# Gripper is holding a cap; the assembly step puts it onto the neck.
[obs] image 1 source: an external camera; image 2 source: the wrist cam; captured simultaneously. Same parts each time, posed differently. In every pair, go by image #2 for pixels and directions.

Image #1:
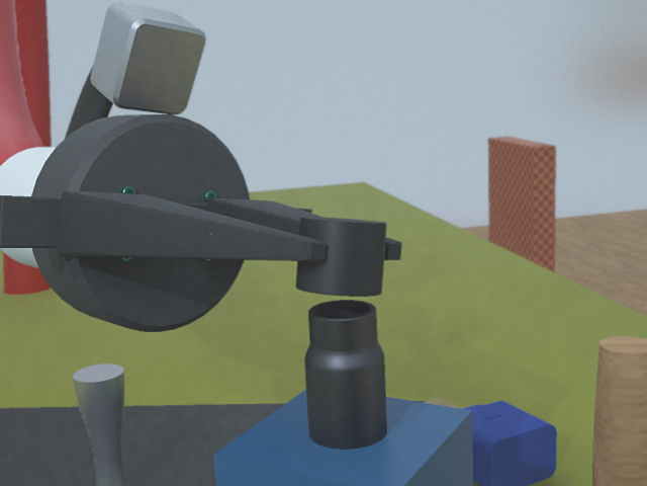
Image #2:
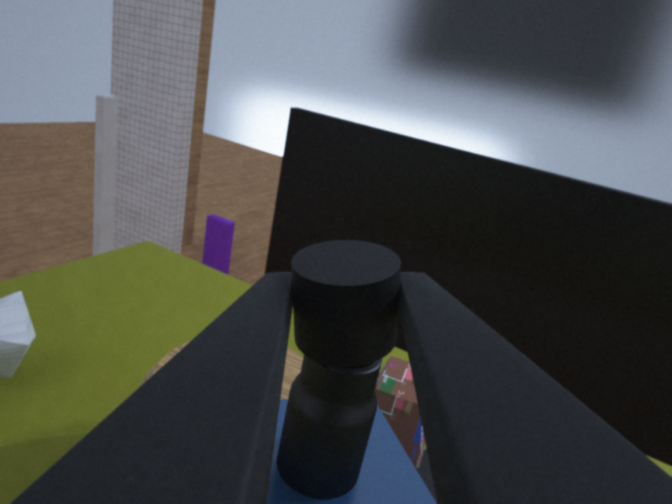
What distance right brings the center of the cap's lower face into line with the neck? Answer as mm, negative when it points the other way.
+0.5
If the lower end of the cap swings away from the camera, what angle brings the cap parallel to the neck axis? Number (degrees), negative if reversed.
-4

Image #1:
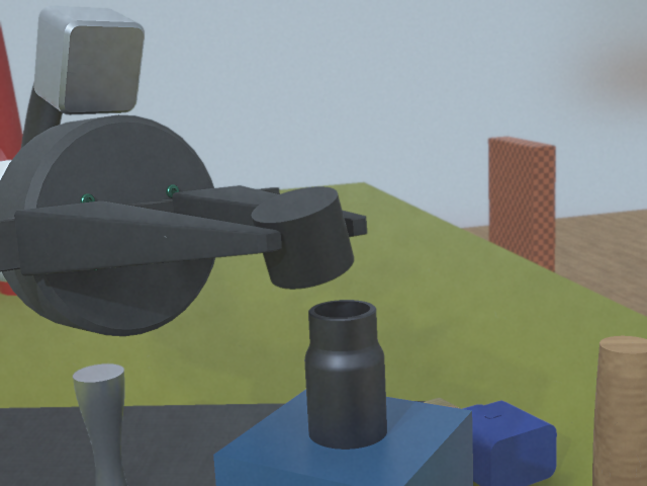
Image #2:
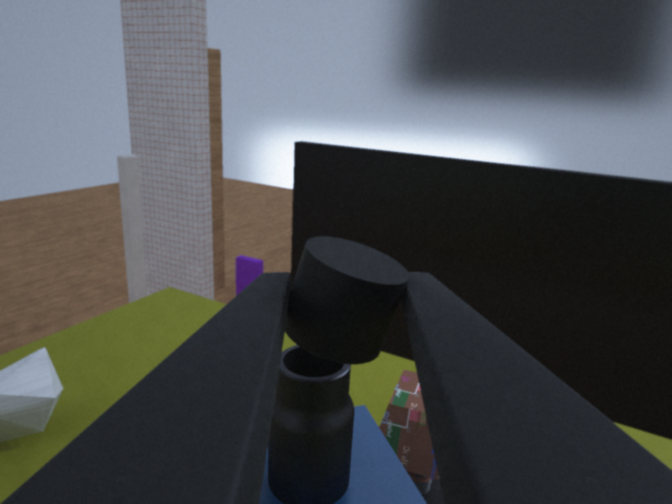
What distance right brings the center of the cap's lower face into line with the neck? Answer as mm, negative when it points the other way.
-4.0
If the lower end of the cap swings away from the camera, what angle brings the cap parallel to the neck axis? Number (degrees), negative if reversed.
-1

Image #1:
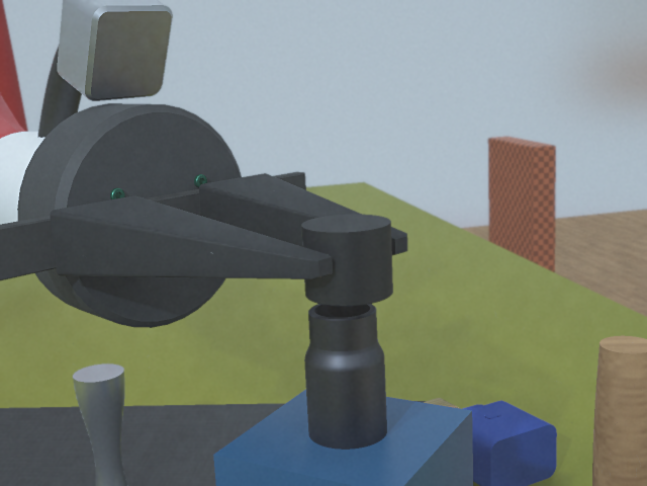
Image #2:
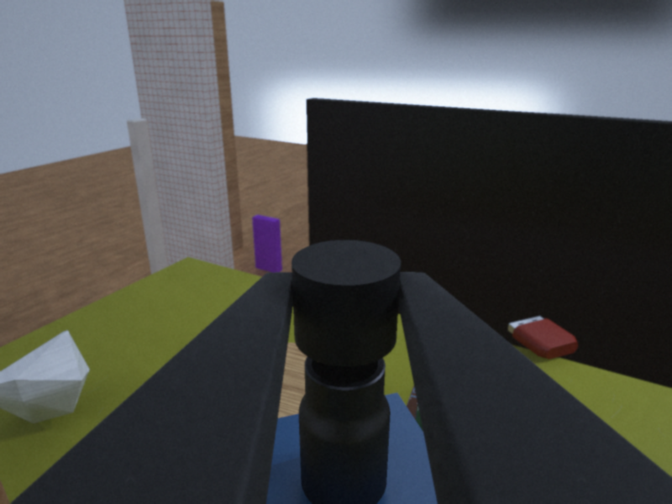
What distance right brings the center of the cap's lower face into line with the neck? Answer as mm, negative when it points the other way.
-0.1
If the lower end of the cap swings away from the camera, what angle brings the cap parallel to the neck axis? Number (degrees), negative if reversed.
0

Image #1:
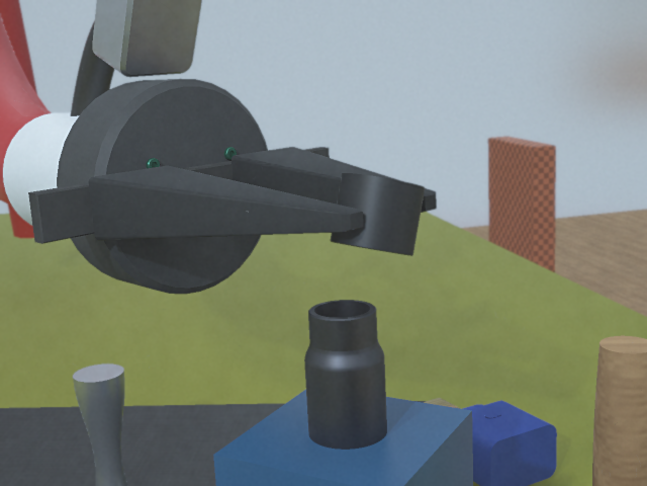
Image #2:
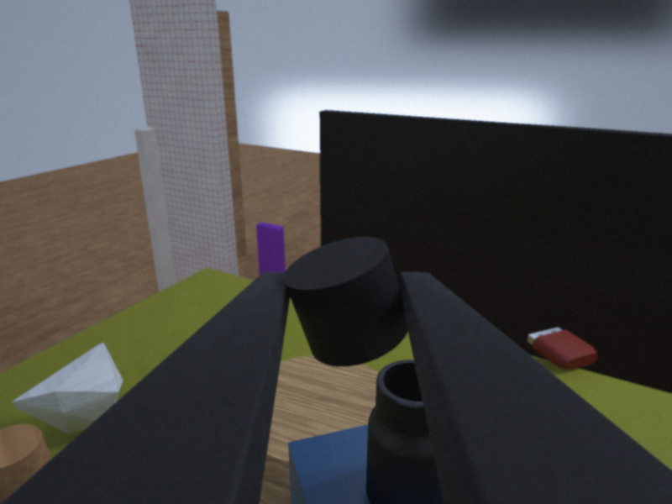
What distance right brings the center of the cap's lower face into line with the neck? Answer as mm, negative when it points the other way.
+13.9

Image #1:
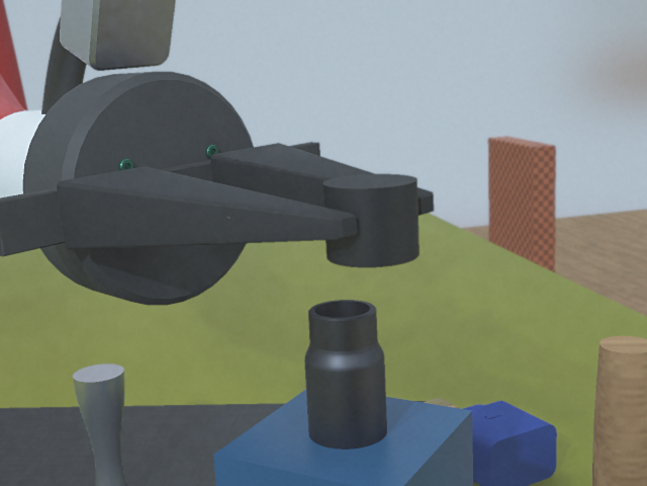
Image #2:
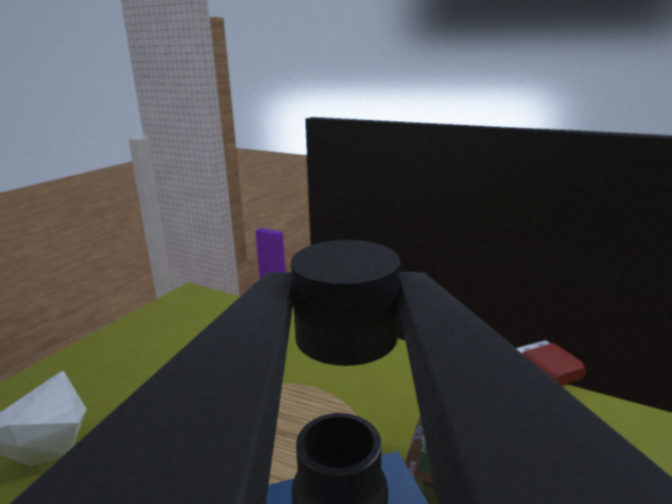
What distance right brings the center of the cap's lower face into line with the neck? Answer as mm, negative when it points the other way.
-2.3
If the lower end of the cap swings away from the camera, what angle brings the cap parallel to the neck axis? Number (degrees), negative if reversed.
0
